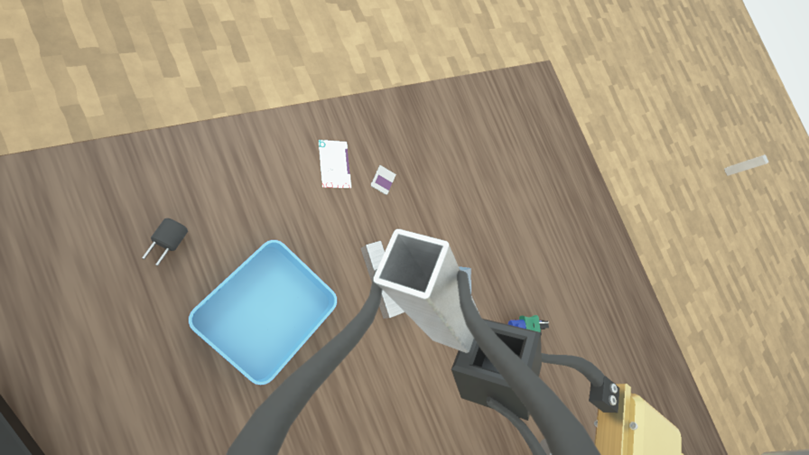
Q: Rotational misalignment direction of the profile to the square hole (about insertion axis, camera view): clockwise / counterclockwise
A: clockwise
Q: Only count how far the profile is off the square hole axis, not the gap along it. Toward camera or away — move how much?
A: 6 mm toward the camera.
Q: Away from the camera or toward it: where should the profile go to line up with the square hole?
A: Toward it
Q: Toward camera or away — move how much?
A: 6 mm toward the camera.
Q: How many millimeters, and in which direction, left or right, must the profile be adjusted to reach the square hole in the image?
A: 18 mm, right
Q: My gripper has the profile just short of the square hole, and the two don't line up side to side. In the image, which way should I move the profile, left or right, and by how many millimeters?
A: Right, 18 mm
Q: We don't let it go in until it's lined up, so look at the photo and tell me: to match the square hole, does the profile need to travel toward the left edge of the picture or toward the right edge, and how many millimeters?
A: Toward the right edge, 18 mm
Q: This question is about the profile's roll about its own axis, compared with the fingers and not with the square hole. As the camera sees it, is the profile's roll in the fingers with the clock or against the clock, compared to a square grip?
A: with the clock
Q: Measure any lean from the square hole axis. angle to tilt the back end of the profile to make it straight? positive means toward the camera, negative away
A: -18°
